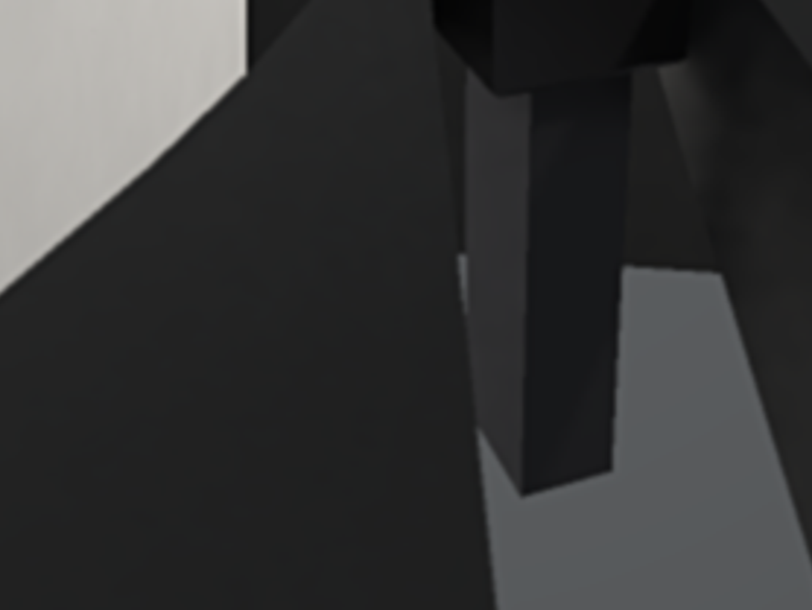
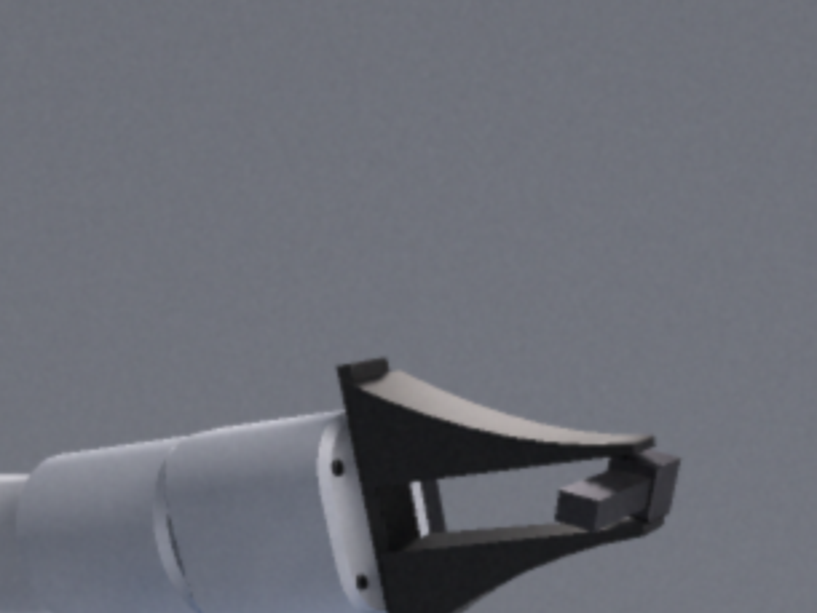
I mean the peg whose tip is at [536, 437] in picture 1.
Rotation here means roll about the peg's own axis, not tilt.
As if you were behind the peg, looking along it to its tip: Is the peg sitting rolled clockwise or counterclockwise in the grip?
counterclockwise
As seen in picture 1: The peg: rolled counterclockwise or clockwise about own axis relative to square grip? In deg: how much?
counterclockwise, 19 degrees
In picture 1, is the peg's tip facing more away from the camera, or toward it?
away
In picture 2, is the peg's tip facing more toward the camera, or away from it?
toward
